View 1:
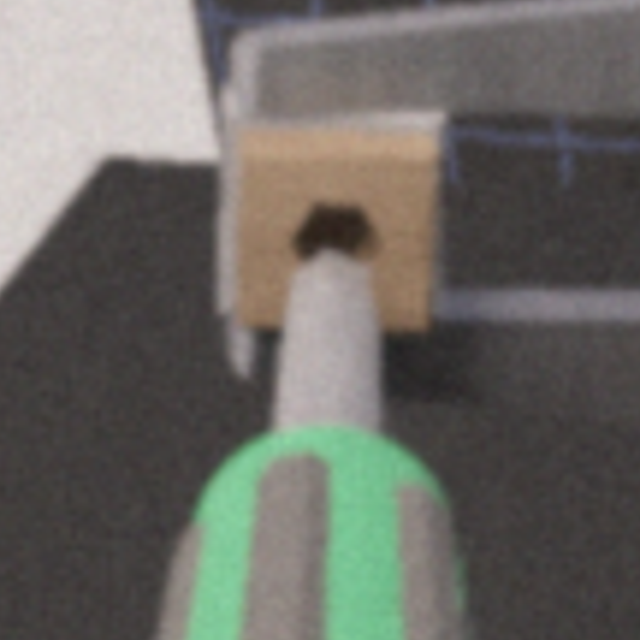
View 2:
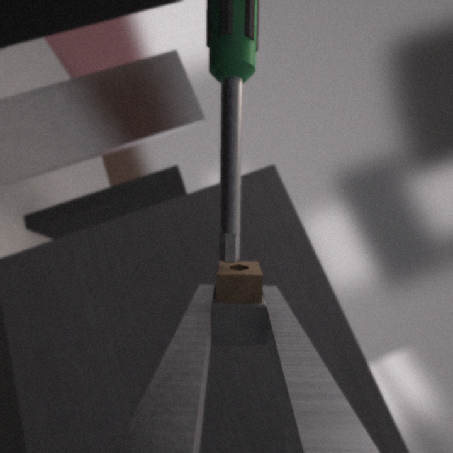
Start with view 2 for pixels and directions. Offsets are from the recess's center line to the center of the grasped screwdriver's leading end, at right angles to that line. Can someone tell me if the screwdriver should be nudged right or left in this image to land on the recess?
It should be nudged right.
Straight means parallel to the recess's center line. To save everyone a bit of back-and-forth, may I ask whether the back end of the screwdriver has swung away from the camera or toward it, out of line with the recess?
Away
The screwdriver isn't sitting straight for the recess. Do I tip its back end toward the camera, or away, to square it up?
Toward
